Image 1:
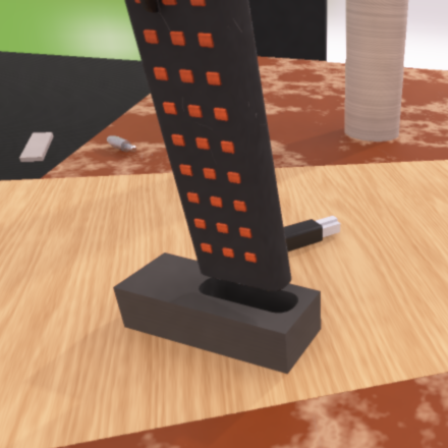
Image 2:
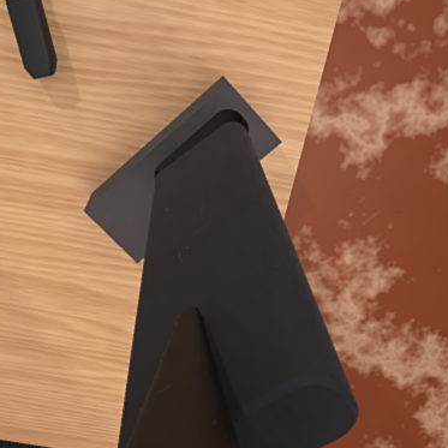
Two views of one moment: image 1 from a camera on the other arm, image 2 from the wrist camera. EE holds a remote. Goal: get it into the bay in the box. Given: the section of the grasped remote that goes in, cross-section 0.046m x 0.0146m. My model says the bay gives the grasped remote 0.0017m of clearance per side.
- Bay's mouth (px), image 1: [248, 293]
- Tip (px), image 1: [245, 276]
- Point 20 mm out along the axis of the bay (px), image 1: [244, 257]
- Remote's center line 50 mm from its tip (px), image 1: [223, 174]
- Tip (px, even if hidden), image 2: [201, 160]
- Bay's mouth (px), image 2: [201, 153]
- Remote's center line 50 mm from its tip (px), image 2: [206, 215]
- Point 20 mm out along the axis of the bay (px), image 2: [204, 166]
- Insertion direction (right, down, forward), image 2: [0.01, -0.25, 0.97]
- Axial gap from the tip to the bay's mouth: 9.6 mm
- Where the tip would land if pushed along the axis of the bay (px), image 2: [200, 153]
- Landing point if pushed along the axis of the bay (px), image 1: [247, 293]
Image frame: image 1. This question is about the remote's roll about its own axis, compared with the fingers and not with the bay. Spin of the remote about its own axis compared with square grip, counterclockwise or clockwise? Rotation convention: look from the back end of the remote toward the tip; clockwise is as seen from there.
Counterclockwise
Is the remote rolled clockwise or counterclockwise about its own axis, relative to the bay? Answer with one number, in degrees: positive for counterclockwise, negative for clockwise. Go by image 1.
-4
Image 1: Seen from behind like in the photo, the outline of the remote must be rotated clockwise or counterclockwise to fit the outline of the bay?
counterclockwise
